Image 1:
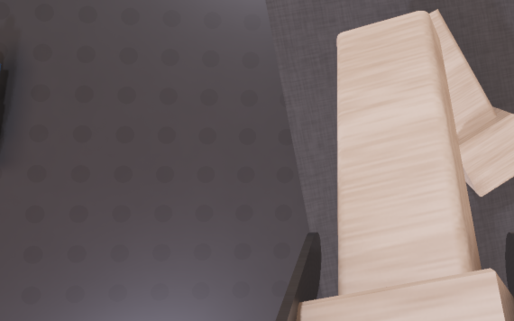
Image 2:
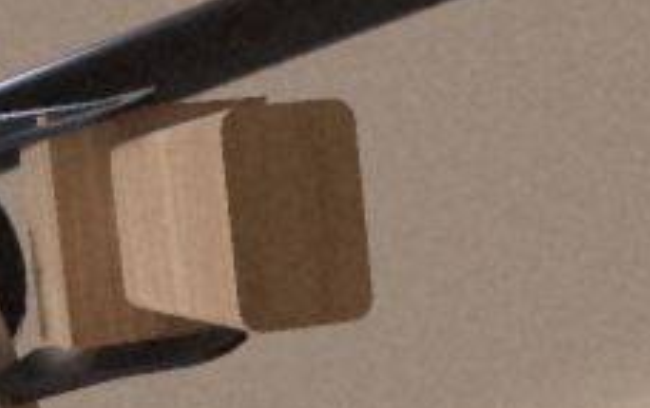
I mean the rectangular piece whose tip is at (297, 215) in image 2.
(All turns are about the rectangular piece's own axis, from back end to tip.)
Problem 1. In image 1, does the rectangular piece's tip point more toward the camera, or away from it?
away
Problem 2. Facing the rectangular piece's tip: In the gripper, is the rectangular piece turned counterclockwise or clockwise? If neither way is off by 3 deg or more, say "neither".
clockwise
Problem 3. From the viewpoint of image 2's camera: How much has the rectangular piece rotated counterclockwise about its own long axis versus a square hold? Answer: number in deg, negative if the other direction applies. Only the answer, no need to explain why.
-17
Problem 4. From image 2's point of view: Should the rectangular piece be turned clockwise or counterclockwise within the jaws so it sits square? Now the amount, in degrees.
counterclockwise, 17 deg
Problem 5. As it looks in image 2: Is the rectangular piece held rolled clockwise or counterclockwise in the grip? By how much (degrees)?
clockwise, 17 deg
